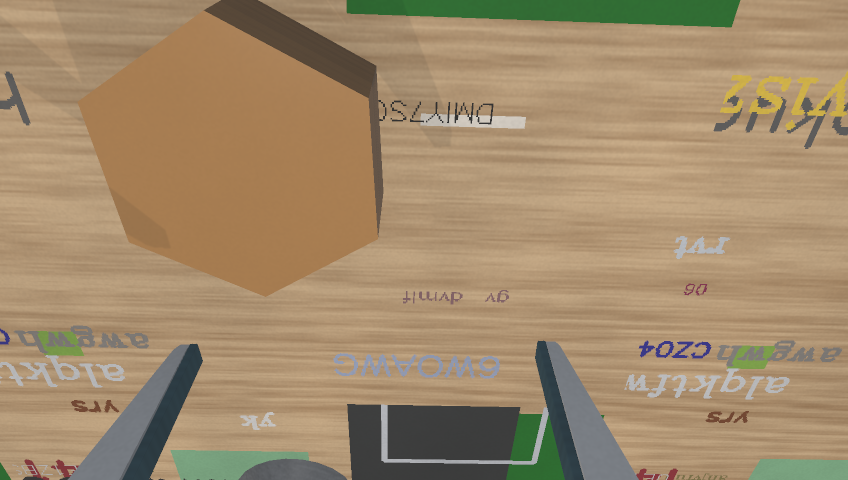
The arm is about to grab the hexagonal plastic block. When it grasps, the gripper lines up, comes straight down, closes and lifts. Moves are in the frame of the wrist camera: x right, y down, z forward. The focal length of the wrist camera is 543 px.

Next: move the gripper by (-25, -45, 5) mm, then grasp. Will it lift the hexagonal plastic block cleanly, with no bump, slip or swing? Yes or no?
Yes
